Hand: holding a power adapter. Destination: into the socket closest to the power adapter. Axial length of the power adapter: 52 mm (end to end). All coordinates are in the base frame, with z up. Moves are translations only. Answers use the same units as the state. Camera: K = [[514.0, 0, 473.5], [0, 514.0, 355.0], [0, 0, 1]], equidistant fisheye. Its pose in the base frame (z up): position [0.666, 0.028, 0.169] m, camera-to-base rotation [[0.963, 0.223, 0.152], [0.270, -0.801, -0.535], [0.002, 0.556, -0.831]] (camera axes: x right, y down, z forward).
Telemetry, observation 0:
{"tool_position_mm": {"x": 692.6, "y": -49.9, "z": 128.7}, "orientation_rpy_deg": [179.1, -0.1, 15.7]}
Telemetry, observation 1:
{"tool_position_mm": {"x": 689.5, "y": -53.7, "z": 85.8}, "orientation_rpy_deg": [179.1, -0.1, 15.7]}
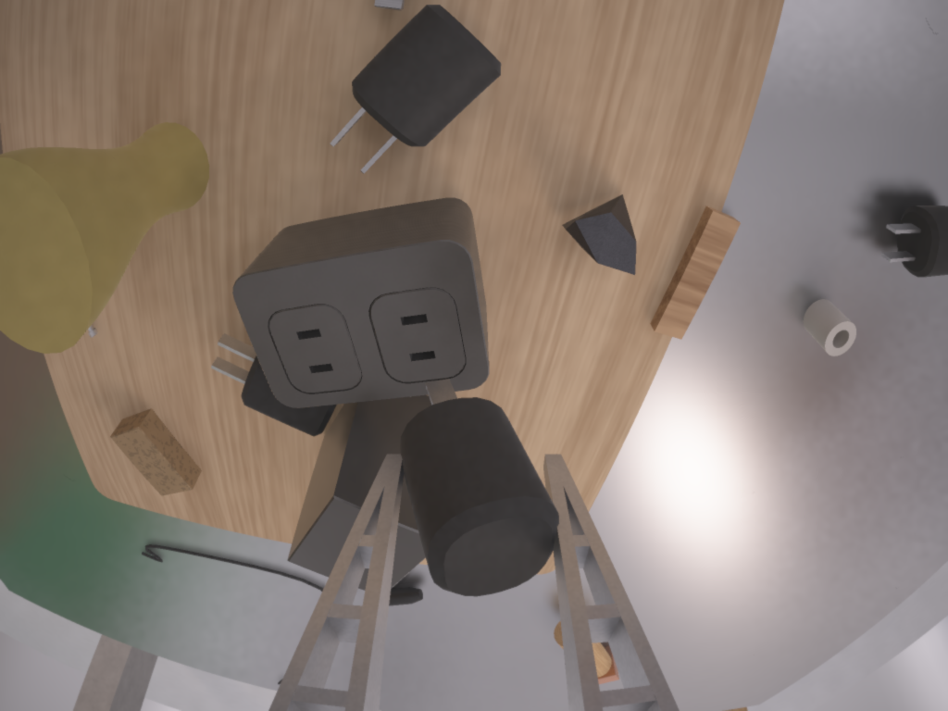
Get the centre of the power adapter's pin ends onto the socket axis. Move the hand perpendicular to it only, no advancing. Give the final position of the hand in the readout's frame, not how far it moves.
{"x": 681.2, "y": -49.5, "z": 85.8}
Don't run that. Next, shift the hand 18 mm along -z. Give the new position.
{"x": 689.5, "y": -53.7, "z": 67.8}
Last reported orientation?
[179.1, -0.1, 15.7]
